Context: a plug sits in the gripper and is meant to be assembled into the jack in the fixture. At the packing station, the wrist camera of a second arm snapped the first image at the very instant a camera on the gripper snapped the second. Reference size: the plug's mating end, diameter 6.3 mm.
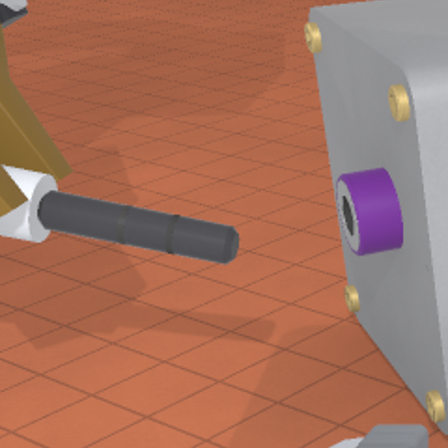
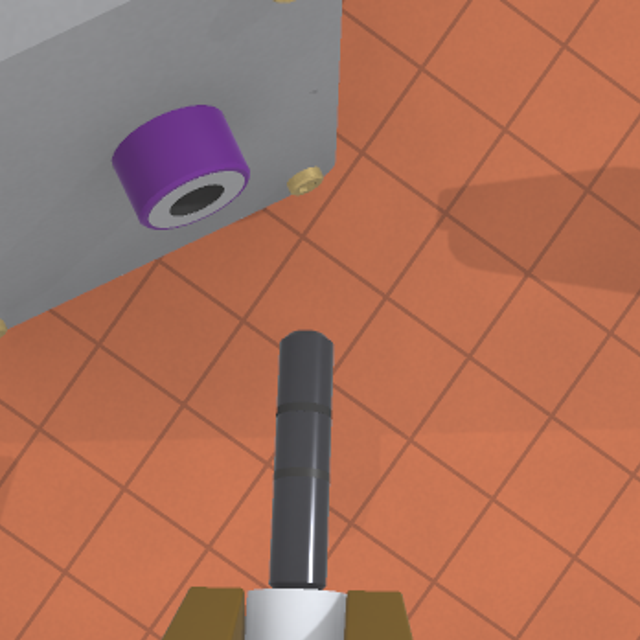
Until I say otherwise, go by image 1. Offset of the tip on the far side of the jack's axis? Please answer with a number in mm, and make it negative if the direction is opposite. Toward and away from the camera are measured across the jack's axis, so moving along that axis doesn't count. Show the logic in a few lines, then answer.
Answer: Image 1: tip at (235, 246), jack at (348, 215)
Image 2: tip at (307, 337), jack at (196, 200)
Let g be the gap along the axis, d the offset away from image 1's camera, and s the offset downward in image 1
s ≈ 1.7 mm
In image 1 it looks 18.4 mm out along the axis: 0.98 g + 0.21 d = 18.4
In image 2 it looks 4.7 mm across the axis (right is positive): -0.94 d + 0.33 s = 4.7
Solving: g = 19.7 mm, d = -4.4 mm
Final answer: -4.4
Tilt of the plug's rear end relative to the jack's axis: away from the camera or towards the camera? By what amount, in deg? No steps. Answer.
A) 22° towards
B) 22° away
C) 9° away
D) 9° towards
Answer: B
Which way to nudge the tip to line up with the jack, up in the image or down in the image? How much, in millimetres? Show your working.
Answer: Tip at (235, 246), jack at (348, 215)
Gap along the axis ≈ 19.8 mm
Pushed straight in, it lands at (355, 224)
Its miss has a component of 9.9 px down in the image
Scale that way ≈ 6.0 px/mm
Offset = 9.9 / 6.0 = 1.6 mm
Final answer: 1.6 mm up
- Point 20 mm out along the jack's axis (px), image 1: (228, 237)
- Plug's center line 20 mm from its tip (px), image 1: (108, 221)
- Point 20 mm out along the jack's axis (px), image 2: (271, 356)
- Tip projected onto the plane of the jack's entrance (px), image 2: (233, 183)
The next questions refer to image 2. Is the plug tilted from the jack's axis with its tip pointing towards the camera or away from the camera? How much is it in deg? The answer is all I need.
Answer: 16° away
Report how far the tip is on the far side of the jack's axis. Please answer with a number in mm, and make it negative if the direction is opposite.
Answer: +0.2
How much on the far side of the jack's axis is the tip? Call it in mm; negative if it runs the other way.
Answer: +0.2
